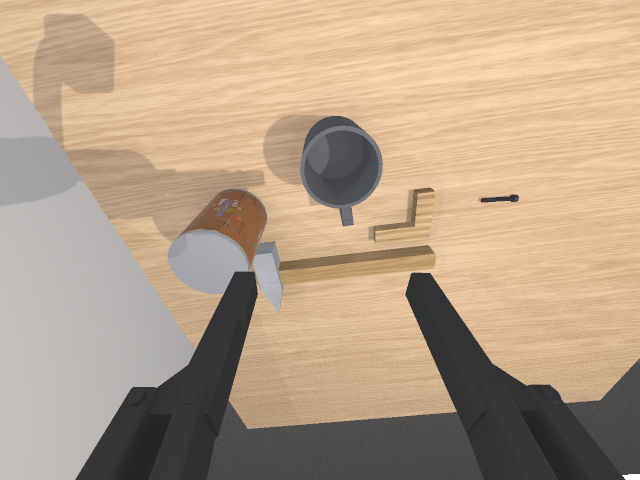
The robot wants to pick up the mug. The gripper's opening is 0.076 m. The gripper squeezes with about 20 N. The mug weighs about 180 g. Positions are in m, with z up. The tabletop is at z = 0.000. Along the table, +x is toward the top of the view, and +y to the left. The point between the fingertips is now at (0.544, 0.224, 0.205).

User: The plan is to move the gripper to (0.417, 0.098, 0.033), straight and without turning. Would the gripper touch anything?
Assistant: No.

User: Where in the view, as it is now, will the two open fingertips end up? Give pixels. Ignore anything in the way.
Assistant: (386, 267) and (441, 267)

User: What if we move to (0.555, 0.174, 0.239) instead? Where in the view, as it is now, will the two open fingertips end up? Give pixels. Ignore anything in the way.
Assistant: (375, 322) and (581, 322)

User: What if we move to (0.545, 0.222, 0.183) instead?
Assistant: (267, 256) and (399, 257)

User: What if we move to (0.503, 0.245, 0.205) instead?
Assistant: (229, 337) and (359, 337)

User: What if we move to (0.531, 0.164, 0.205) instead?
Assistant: (374, 300) and (515, 300)

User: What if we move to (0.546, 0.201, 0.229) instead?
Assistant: (301, 319) and (483, 319)

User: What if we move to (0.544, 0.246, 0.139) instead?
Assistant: (244, 222) and (349, 223)

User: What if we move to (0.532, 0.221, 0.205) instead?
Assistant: (265, 300) and (409, 300)

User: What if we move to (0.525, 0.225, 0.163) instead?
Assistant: (271, 262) and (382, 263)
